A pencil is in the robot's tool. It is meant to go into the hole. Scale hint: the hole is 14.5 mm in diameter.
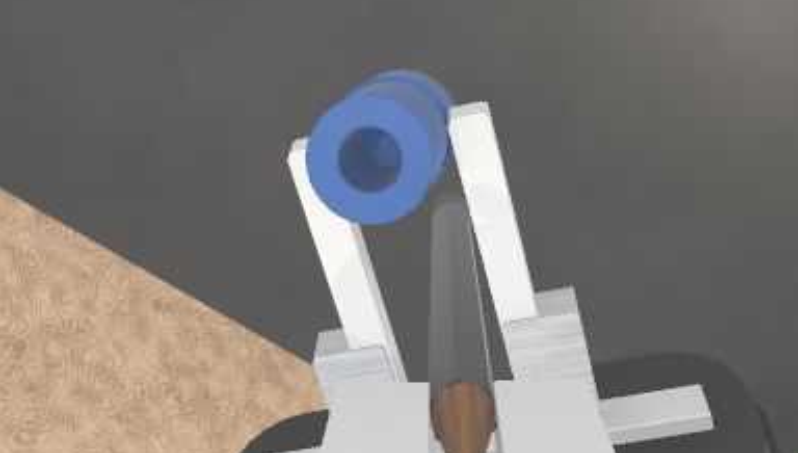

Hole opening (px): (369, 160)
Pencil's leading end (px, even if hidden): (450, 211)
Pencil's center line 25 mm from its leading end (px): (452, 241)
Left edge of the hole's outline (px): (337, 159)
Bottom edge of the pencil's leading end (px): (450, 225)
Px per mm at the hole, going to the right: 4.4

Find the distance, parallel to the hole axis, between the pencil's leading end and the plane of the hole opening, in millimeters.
Hard to tell from nearly end-on: probably 0 to 6 mm. A look from the side would settle it.
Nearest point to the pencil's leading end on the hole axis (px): (368, 161)
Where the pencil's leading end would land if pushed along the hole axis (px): (451, 209)
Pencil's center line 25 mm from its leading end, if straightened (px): (440, 240)

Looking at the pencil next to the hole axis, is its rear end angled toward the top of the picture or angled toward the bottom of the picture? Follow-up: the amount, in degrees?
0°

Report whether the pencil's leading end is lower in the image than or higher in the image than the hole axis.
Lower

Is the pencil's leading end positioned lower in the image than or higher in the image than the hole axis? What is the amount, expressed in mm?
10.6 mm lower

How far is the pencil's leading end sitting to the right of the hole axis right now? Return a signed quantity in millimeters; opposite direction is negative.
+18.3

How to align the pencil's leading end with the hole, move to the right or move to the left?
Left

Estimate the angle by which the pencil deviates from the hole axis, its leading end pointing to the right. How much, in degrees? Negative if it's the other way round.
-5
